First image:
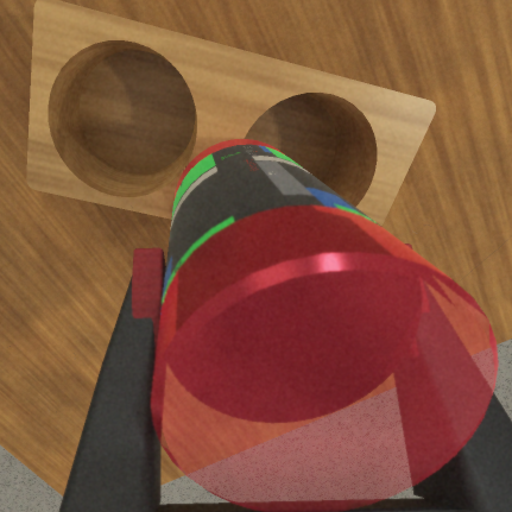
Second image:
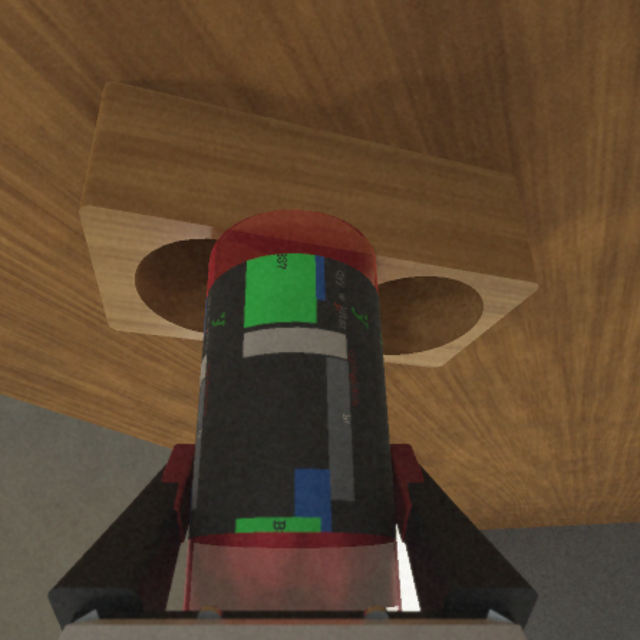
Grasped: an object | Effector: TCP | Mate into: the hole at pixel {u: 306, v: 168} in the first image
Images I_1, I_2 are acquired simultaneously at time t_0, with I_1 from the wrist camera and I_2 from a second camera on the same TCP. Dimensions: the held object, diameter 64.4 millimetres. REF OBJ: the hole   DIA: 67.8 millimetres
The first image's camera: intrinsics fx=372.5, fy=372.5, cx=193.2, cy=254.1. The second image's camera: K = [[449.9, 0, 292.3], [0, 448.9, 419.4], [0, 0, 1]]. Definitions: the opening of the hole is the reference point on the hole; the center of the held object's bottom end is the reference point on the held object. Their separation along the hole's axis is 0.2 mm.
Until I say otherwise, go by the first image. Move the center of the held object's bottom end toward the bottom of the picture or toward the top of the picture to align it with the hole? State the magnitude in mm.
up, 17.8 mm
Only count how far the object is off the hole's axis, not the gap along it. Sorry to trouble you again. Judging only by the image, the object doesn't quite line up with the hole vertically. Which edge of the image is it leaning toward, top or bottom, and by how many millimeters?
Bottom, 17.8 mm
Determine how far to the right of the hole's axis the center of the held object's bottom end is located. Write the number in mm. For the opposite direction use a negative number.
-32.0
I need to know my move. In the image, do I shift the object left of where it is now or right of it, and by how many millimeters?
Right of it, 32.0 mm
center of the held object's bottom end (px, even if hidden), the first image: (238, 204)
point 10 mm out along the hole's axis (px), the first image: (312, 173)
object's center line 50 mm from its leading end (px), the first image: (254, 244)
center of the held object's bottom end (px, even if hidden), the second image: (292, 268)
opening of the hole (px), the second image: (217, 294)
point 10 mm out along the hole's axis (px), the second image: (216, 315)
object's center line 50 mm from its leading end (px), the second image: (292, 385)
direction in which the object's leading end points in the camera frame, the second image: [0.00, -0.94, 0.33]
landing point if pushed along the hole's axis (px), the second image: (292, 268)
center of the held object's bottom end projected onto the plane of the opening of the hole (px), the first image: (238, 204)
